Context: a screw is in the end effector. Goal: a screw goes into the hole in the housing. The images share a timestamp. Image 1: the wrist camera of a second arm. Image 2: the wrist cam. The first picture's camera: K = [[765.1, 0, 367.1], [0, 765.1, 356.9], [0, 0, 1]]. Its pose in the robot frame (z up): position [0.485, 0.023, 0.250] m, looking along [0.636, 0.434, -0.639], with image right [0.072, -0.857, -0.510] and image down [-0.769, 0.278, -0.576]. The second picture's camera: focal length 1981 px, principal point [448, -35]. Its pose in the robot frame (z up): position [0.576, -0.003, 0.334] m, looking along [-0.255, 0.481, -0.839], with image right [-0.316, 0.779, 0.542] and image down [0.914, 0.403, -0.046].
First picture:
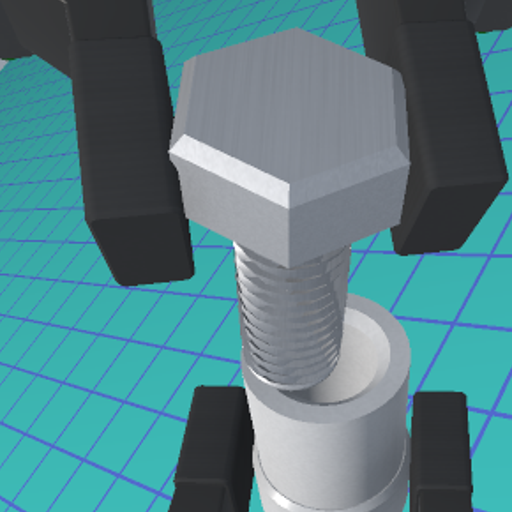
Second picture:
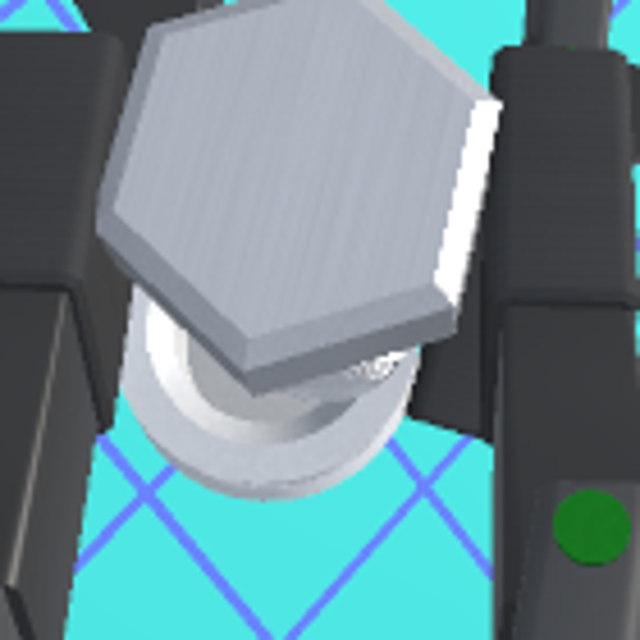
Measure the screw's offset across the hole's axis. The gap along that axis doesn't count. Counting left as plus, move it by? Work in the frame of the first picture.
-5.5 mm
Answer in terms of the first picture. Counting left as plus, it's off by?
5.5 mm
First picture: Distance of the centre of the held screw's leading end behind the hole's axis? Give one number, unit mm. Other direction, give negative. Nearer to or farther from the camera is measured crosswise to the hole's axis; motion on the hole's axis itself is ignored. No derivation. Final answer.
-1.1
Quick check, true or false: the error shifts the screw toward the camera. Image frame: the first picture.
True
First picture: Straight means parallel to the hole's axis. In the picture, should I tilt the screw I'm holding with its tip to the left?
No
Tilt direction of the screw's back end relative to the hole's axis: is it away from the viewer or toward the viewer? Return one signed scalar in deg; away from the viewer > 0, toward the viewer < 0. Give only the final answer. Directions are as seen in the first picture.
-7
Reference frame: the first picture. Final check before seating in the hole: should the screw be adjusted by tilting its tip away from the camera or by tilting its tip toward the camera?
It should be adjusted by tilting its tip 7° toward the camera.
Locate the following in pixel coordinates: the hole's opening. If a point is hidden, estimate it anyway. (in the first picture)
[325, 352]
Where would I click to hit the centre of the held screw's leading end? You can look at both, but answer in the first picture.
[291, 350]
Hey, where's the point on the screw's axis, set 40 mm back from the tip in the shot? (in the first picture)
[292, 166]
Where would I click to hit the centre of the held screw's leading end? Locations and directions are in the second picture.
[327, 317]
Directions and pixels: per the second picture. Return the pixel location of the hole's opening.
[265, 323]
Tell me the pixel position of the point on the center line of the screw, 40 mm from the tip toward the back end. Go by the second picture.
[304, 195]
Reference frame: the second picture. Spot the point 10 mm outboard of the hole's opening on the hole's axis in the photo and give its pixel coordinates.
[263, 313]
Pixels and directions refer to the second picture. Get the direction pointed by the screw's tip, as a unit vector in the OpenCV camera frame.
[-0.01, 0.38, 0.92]
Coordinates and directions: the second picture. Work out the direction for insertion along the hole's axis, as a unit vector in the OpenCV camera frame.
[-0.07, 0.26, 0.96]
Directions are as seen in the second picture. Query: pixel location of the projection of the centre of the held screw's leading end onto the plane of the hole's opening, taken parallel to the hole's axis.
[327, 320]
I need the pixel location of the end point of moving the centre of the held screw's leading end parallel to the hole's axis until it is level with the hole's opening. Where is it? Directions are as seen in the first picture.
[293, 360]
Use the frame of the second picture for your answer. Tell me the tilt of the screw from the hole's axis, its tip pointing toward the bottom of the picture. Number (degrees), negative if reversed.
7
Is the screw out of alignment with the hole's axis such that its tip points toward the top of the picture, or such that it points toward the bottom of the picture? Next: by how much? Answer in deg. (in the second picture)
down, 7°
